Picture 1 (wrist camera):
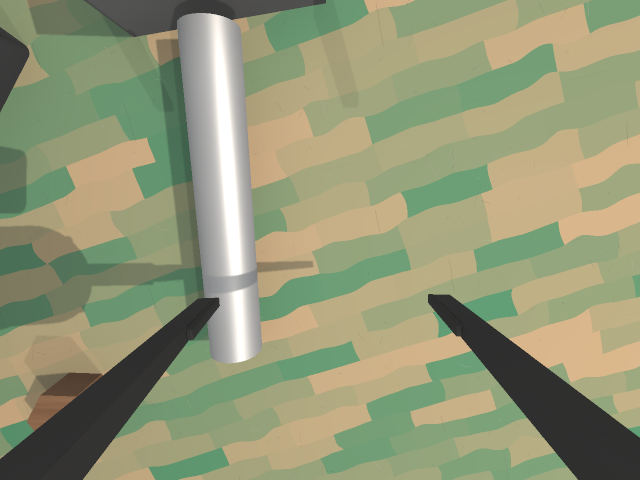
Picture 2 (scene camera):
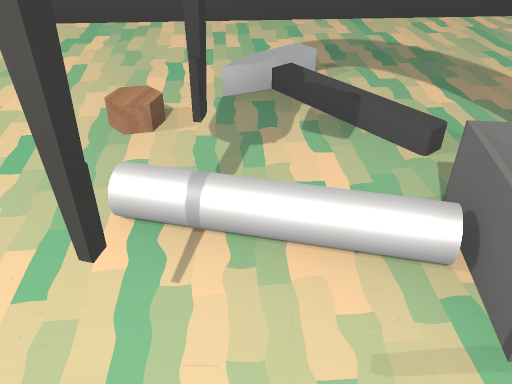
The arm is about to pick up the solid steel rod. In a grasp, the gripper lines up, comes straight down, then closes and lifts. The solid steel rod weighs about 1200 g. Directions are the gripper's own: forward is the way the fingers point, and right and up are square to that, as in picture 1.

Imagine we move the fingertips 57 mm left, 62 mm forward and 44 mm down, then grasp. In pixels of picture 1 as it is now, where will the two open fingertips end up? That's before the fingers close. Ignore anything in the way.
(168, 329) and (308, 327)

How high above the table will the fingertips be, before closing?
8 mm

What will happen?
It swings in the fingers, since they grip too far from its center of mass.

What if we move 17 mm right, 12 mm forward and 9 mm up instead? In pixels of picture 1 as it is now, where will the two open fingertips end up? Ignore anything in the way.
(260, 273) and (455, 269)

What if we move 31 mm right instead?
(287, 301) and (495, 297)

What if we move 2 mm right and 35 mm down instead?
(230, 370) and (428, 367)

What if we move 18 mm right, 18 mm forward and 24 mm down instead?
(268, 330) and (449, 327)

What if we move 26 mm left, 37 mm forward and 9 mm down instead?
(194, 292) and (359, 289)

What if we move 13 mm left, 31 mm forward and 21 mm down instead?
(216, 315) and (384, 312)

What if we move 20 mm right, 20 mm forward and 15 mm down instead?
(271, 313) and (452, 310)
